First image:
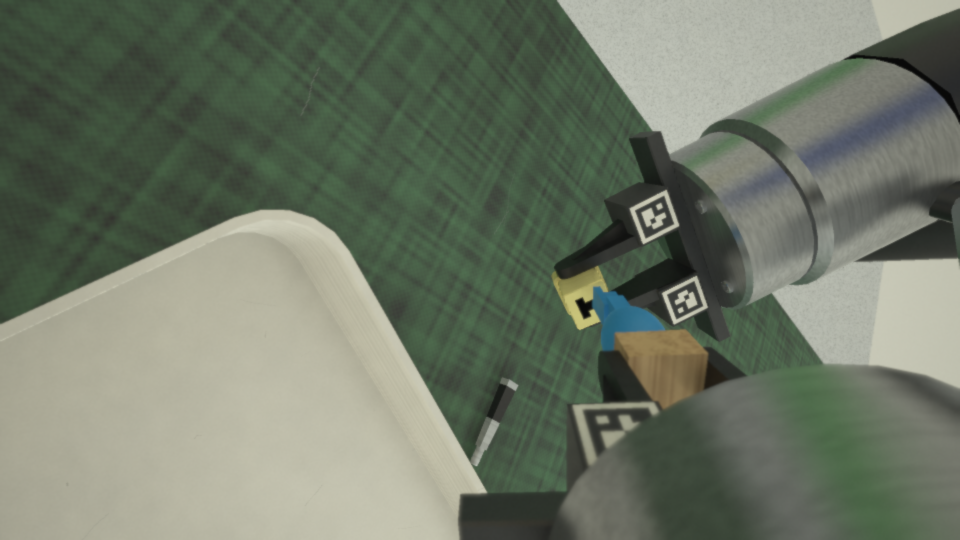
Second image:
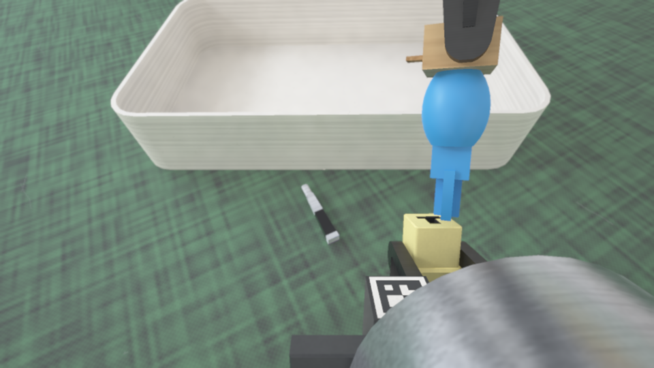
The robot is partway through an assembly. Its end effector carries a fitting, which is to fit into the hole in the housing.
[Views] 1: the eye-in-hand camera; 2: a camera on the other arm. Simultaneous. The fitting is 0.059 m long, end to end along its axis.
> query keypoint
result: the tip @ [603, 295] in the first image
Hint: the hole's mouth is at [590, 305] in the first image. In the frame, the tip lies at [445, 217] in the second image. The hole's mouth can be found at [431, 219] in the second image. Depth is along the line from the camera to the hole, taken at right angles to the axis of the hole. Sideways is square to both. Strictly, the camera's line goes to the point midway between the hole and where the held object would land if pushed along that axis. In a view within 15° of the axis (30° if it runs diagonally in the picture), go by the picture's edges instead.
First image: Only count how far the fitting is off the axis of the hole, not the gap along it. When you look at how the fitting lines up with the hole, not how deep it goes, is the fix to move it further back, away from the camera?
Yes
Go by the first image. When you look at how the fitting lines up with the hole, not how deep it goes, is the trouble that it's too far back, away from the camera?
No
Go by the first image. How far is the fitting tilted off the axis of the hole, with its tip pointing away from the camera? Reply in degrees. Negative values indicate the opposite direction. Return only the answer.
0.0
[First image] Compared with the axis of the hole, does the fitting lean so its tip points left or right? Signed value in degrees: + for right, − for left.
-0.8
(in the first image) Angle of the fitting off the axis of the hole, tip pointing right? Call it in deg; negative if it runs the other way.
-0.8
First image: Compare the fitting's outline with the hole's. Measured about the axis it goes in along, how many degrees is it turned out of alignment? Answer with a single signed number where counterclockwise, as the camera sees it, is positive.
-23.2 degrees
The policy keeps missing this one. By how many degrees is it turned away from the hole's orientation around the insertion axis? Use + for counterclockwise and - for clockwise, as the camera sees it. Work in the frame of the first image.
-23.2°
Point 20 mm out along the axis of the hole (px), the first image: [602, 330]
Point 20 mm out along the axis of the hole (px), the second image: [434, 164]
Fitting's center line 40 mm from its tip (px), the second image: [455, 95]
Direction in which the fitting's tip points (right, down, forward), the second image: [0.00, 0.98, 0.20]
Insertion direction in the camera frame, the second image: [0.00, 0.98, 0.19]
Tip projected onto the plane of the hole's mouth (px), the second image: [445, 224]
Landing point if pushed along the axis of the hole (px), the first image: [602, 293]
